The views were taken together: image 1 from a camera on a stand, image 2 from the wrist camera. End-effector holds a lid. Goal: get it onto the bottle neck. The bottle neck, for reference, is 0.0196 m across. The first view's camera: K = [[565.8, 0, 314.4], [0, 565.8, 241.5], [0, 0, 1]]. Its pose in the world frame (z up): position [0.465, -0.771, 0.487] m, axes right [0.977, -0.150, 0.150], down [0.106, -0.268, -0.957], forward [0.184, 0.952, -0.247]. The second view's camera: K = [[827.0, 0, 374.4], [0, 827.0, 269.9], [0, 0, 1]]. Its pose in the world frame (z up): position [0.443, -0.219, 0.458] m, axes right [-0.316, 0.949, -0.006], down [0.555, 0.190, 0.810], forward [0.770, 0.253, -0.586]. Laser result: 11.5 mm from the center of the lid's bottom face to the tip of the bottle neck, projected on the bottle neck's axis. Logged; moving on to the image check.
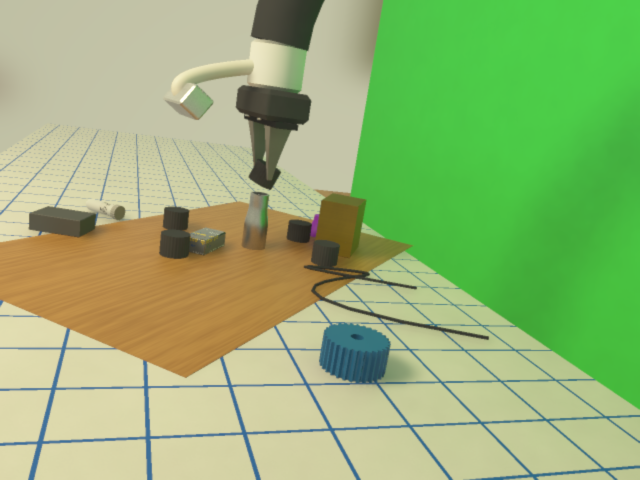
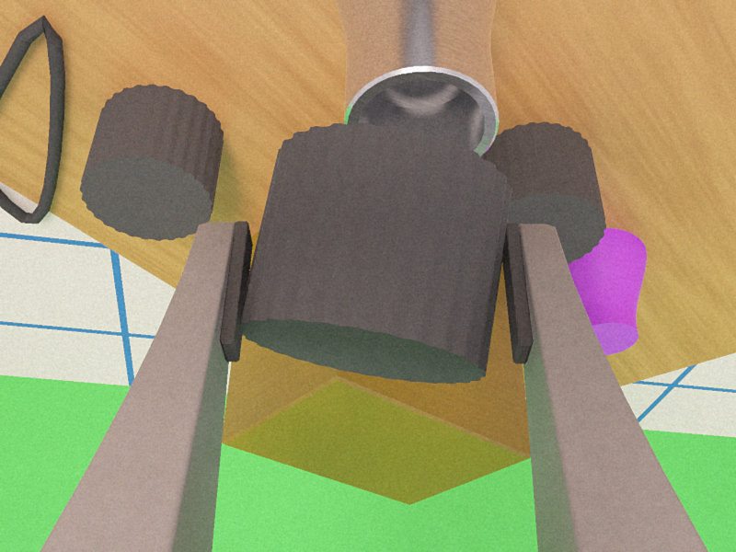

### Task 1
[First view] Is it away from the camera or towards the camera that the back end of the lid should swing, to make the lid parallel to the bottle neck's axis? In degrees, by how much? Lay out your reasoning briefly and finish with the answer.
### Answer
If it were straight, the lid would be seen about 81° from end-on
It's seen about 80° from end-on
Its back end leans 81 - 80 = 1° towards the camera, so its leading end points away from the camera
Answer: away, 1°
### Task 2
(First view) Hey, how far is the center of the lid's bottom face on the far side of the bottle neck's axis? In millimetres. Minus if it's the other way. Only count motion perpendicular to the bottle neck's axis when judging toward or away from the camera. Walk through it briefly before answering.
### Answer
The first view: leading end at (259, 183), bottle neck at (260, 193)
The second view: leading end at (393, 179), bottle neck at (421, 129)
Let g be the gap along the axis, d the offset away from the first view's camera, and s the offset to the right in the first view
s ≈ -1.6 mm
In the first view it looks 10.5 mm out along the axis: 0.98 g + 0.18 d = 10.5
In the second view it looks -3.3 mm across the axis (right is positive): 0.89 d - 0.46 s = -3.3
Solving: g = 11.5 mm, d = -4.5 mm
Answer: -4.5
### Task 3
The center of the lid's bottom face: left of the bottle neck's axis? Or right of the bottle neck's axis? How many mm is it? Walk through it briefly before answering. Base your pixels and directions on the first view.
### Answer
Leading end at (259, 183), bottle neck at (260, 193)
Gap along the axis ≈ 11.5 mm
Pushed straight on, it lands at (258, 194)
Its miss has a component of 1.6 px left
Scale that way ≈ 0.97 px/mm
Offset = 1.6 / 0.97 = 1.6 mm
Answer: left, 1.6 mm
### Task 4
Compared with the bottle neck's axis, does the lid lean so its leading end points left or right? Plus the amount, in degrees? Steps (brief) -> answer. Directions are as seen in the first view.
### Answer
Leading end at (259, 183)
10 mm back along its center line: (264, 174)
If it were straight, that would be at (261, 173)
The difference has a component of 3.7 px right
At about 0.99 px/mm, that's 3.7 / 0.99 = 3.7 mm
Its back end leans asin(3.7 / 10) = 22° that way, so its leading end points left
Answer: left, 22°
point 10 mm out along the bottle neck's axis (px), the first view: (261, 183)
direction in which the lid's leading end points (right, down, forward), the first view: [-0.51, 0.83, 0.22]
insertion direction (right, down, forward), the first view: [-0.15, 0.96, 0.25]
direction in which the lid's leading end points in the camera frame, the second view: [0.18, -0.94, 0.28]
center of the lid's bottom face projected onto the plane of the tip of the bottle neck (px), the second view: (393, 109)
